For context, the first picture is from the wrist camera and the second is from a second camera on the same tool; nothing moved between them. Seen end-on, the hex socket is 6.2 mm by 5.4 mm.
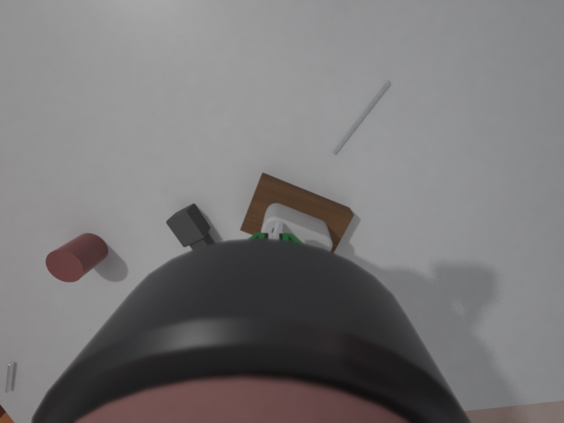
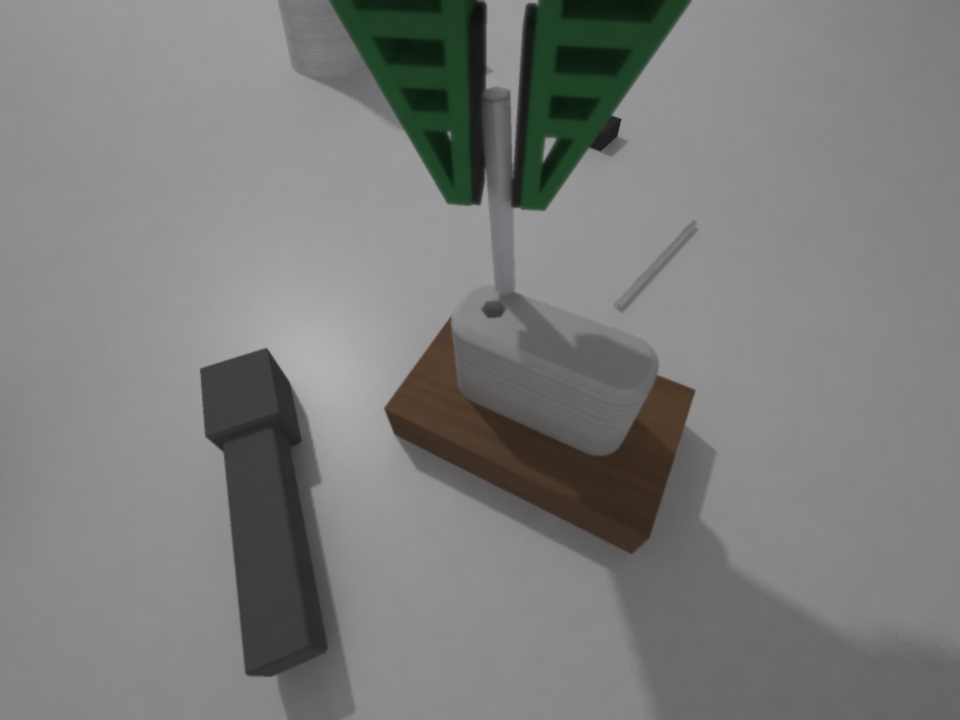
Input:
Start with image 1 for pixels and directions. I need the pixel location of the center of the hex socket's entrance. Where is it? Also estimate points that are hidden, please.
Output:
(276, 231)
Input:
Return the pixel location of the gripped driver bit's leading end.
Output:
(279, 224)
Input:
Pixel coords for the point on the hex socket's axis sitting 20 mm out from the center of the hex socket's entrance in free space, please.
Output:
(274, 245)
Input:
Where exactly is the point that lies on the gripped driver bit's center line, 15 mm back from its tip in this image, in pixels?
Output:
(277, 234)
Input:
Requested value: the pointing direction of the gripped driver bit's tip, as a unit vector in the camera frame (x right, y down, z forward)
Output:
[0.09, -0.34, 0.94]
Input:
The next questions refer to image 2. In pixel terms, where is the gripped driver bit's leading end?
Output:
(505, 288)
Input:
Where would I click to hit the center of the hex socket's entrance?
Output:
(493, 309)
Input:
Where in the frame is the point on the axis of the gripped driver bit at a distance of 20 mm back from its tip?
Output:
(501, 220)
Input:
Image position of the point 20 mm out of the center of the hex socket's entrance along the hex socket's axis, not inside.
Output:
(493, 244)
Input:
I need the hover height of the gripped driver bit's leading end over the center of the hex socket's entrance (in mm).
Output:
2
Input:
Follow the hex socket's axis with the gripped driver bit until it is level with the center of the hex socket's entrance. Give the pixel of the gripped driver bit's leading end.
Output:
(505, 292)
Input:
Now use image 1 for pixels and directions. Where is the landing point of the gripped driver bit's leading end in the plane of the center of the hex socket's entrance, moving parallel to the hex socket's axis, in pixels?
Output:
(279, 223)
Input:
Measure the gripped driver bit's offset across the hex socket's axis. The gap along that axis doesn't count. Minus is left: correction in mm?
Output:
-2 mm
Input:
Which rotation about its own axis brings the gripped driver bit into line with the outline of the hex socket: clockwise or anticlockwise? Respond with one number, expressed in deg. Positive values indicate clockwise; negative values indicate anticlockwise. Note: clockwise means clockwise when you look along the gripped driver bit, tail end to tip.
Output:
22
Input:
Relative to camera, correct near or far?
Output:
Far
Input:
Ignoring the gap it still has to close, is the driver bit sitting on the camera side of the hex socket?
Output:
Yes
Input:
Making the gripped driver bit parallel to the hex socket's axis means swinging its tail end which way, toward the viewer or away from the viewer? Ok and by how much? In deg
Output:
0°
